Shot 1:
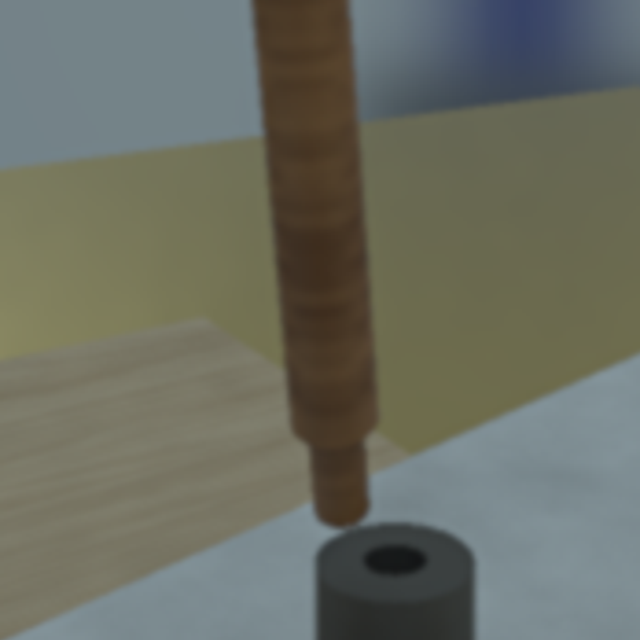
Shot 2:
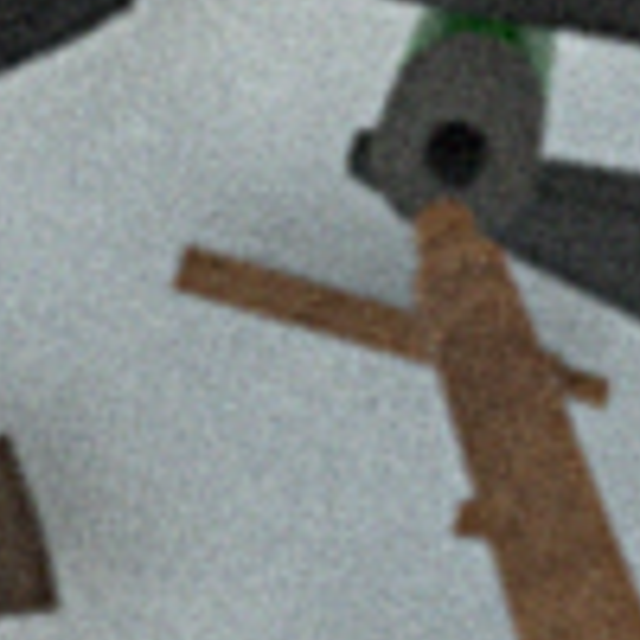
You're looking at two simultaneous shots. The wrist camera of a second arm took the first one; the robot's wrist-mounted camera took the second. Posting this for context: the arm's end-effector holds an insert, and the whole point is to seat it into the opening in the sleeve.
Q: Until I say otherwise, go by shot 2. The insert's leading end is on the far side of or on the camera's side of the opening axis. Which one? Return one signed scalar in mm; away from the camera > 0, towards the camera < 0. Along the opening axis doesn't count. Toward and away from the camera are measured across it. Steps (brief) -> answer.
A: Shot 2: leading end at (442, 228), opening at (455, 153)
Shot 1: leading end at (342, 509), opening at (394, 559)
Let g be the gap along the axis, d the offset away from shot 2's camera, and s the offset to the right in shot 2
s ≈ 0.4 mm
In shot 2 it looks 4.5 mm out along the axis: 0.33 g + 0.94 d = 4.5
In shot 1 it looks 3.0 mm out along the axis: 0.9 g + 0.04 d - 0.44 s = 3.0
Solving: g = 3.4 mm, d = 3.6 mm
=> +3.6
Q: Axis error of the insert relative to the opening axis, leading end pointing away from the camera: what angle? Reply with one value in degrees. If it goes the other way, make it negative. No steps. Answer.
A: -2
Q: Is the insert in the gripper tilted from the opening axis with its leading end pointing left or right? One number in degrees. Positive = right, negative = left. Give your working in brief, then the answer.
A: Leading end at (442, 228)
30 mm back along its center line: (539, 506)
If it were straight, that would be at (383, 455)
The difference has a component of 164.8 px right
At about 20.2 px/mm, that's 164.8 / 20.2 = 8.2 mm
Its back end leans asin(8.2 / 30) = 16° that way, so its leading end points left
=> -16
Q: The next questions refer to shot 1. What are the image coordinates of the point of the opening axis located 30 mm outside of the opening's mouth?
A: (394, 115)
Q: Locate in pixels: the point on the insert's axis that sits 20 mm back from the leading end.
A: (320, 243)
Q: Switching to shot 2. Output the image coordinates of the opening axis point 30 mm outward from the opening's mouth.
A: (401, 354)
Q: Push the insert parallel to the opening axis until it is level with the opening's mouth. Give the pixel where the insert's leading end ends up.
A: (447, 208)
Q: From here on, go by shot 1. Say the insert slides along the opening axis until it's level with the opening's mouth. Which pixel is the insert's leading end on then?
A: (342, 560)
